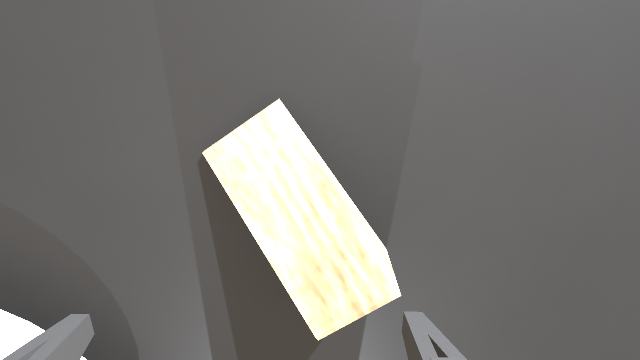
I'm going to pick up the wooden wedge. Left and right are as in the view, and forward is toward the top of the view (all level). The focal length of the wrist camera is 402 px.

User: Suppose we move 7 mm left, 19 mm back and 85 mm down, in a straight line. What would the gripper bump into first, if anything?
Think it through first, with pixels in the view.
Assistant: Path of the gripper's tip: [248, 322] to [264, 217]
Height above the table: 98 mm to 13 mm
After 75 mm, a finger hits the wooden wedge at [355, 230].
Answer: The wooden wedge
